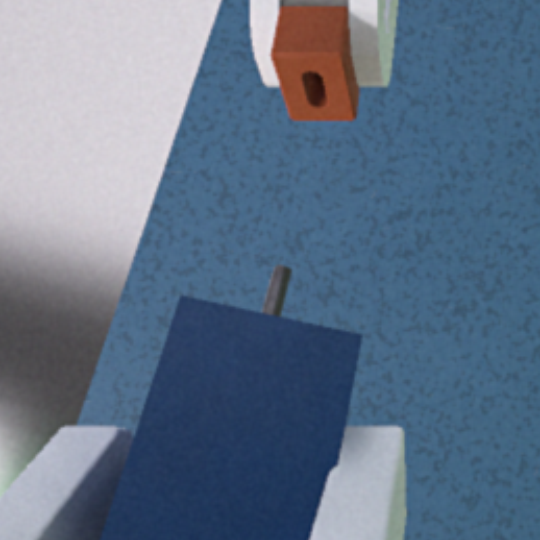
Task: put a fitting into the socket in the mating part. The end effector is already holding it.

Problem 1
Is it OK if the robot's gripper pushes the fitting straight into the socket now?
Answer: Not yet. Swing the fitting's tail end 5 deg right and 3 deg toward the camera, pivoting on its tip. Twist it 19 deg counterclockwise, as seen from its tail end. Move the fitting 0.8 mm right and 3.7 mm away from the camera. Then push it straight in.
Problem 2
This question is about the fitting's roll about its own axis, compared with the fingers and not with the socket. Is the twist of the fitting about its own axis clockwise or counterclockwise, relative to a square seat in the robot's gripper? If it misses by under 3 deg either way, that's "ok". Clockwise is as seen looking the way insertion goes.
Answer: clockwise
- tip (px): x=280, y=276
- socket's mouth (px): x=315, y=90
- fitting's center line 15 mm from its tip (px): x=244, y=417
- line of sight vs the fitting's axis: 68 deg
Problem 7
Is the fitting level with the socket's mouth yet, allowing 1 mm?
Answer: no
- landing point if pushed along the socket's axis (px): x=311, y=71
